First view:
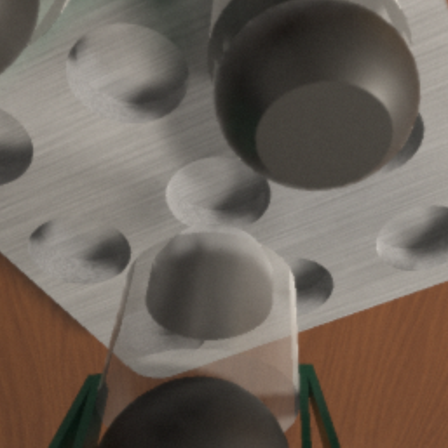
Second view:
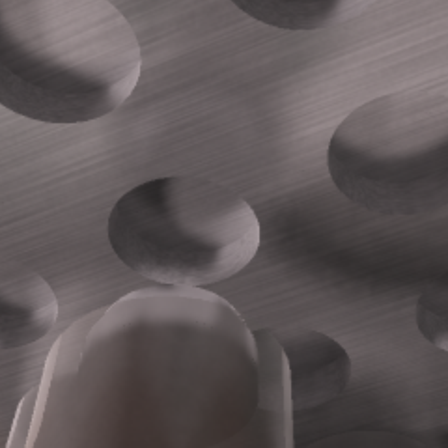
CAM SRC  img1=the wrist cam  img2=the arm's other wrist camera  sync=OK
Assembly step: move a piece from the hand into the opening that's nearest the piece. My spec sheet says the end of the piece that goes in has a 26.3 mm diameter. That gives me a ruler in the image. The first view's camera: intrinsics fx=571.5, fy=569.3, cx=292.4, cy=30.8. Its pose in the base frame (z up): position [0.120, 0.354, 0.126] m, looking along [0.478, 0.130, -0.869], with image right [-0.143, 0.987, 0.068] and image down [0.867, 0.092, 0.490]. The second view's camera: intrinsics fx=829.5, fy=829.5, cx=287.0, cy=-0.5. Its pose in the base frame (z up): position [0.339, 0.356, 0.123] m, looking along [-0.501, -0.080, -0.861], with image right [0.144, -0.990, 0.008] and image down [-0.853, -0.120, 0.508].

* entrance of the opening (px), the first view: (219, 196)
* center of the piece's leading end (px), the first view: (213, 258)
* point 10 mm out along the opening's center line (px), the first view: (217, 227)
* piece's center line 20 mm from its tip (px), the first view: (205, 344)
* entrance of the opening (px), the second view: (184, 233)
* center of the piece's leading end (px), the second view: (173, 333)
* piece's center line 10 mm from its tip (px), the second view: (167, 392)
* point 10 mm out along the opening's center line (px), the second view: (177, 279)
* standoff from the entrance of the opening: 19.6 mm
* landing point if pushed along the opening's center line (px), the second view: (185, 237)
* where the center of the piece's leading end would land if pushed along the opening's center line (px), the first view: (217, 193)
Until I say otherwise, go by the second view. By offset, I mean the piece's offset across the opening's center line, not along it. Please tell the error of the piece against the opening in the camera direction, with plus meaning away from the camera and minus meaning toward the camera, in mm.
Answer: +1.0 mm
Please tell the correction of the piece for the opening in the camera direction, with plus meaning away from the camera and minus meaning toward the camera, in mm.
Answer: -1.0 mm
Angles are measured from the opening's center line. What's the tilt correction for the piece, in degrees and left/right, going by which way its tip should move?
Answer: 2° right
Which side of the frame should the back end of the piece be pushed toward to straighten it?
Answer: Left
